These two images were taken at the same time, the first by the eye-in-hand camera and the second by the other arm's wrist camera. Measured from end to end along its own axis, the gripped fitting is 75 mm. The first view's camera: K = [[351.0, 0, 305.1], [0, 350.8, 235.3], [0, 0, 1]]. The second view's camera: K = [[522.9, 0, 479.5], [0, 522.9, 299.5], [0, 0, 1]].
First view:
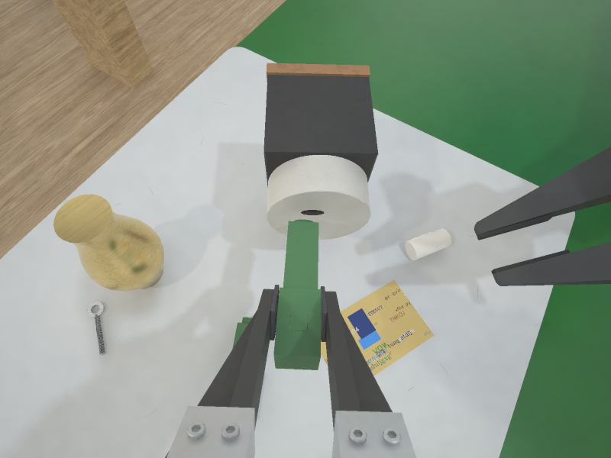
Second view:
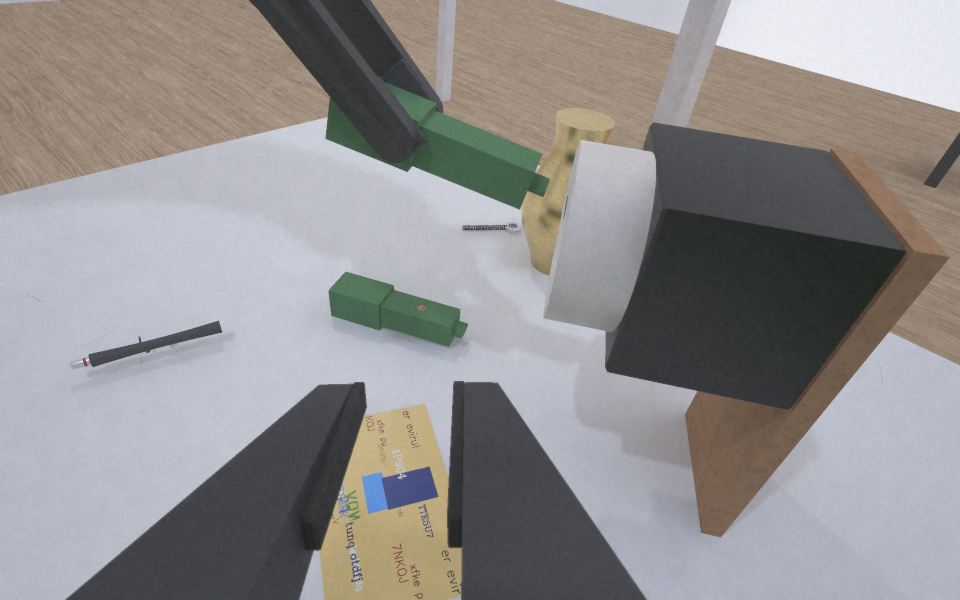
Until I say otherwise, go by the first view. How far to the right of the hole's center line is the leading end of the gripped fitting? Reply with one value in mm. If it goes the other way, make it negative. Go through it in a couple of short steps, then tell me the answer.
Tip at (303, 222), hole at (312, 212)
Gap along the axis ≈ 7.4 mm
Pushed straight in, it lands at (303, 210)
Its miss has a component of 9.0 px to the left
Scale that way ≈ 1.81 px/mm
Offset = 9.0 / 1.81 = 5.0 mm
=> -5.0
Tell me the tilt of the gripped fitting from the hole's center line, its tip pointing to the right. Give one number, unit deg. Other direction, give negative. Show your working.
Tip at (303, 222)
50 mm back along its center line: (299, 307)
If it were straight, that would be at (304, 314)
The difference has a component of 4.4 px to the left
At about 2.15 px/mm, that's 4.4 / 2.15 = 2.0 mm
Its back end leans asin(2.0 / 50) = 2° that way, so its tip points to the right
=> 2
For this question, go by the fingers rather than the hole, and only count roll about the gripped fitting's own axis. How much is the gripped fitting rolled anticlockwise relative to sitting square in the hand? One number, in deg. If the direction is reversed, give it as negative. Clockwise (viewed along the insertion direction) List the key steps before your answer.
Across its tip, its midline runs from (293, 221) to (313, 222)
Square in the fingers, that would run from (293, 221) to (313, 222)
So it's rolled about 0°
=> 0
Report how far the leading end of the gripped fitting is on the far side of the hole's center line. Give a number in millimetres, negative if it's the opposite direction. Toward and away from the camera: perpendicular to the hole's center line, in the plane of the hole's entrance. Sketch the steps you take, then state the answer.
The first view: tip at (303, 222), hole at (312, 212)
The second view: tip at (546, 187), hole at (565, 206)
Let g be the gap along the axis, d the offset away from the first view's camera, and s the offset to the right in the first view
s ≈ -4.9 mm
In the first view it looks 4.9 mm out along the axis: 0.88 g + 0.48 d + 0.01 s = 4.9
In the second view it looks -5.0 mm across the axis (down is positive): 0.9 d + 0.43 s = -5.0
Solving: g = 7.4 mm, d = -3.2 mm
=> -3.2
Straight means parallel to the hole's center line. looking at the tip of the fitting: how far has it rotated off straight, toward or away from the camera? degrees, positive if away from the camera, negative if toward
+12°
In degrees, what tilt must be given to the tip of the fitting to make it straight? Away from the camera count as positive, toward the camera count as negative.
-12°
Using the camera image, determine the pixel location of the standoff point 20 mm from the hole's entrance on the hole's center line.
(313, 245)
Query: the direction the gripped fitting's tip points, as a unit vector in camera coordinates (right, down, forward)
[0.03, -0.80, 0.60]
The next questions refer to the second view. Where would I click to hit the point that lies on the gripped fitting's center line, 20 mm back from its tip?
(491, 165)
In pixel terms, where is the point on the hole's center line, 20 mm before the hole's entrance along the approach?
(506, 195)
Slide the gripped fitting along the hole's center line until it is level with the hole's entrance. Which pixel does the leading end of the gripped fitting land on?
(568, 191)
